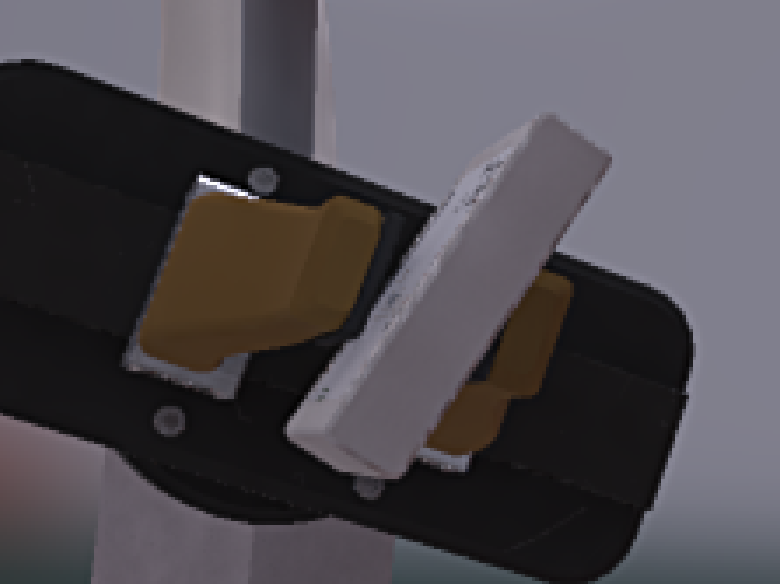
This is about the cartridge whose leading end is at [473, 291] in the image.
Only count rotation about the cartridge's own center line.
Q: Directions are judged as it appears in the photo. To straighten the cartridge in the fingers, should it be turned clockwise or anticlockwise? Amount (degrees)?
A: Anticlockwise, 14°
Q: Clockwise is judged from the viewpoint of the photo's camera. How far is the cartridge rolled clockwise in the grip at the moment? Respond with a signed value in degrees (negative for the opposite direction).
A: 14
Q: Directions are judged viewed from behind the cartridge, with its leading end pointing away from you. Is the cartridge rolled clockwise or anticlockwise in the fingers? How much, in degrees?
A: Anticlockwise, 14°
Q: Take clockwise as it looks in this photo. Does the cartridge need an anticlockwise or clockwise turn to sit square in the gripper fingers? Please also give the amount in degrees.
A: Anticlockwise, 14°
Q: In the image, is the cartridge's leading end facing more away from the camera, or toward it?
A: Toward
